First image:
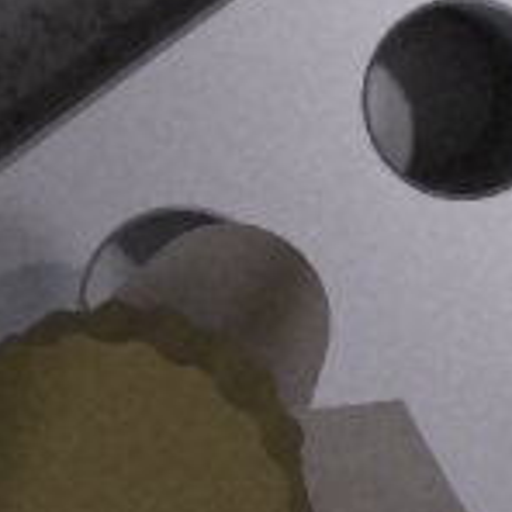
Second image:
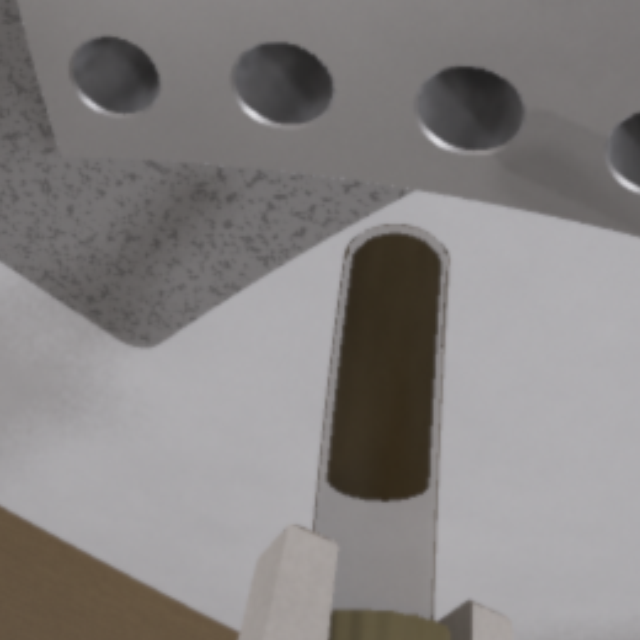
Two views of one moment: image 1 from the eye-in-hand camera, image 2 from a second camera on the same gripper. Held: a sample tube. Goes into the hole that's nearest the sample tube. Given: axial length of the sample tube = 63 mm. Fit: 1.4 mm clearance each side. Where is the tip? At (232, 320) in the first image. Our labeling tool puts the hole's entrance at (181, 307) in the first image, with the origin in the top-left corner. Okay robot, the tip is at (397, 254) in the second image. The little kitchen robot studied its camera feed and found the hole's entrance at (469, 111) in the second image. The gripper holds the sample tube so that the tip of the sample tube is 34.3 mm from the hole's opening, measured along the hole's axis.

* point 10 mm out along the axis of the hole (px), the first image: (187, 324)
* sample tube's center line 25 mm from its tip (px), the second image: (383, 410)
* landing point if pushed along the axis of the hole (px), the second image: (446, 117)
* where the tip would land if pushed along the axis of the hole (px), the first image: (200, 265)

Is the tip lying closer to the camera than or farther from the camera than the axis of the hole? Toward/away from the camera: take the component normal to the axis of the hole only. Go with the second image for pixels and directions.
farther

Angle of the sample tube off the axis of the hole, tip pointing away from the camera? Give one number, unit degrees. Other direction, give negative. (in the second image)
-4.2

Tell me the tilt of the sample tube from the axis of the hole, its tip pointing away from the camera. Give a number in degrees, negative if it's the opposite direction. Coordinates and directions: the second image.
-4.2

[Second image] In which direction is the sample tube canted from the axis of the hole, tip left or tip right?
left

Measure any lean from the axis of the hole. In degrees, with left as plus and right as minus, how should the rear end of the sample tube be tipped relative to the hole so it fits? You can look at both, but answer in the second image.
+9.6°

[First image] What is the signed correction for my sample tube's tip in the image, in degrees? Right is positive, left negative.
-10.5°

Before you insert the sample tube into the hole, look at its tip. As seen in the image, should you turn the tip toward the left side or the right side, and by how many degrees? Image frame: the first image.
The left side, 10.5 degrees
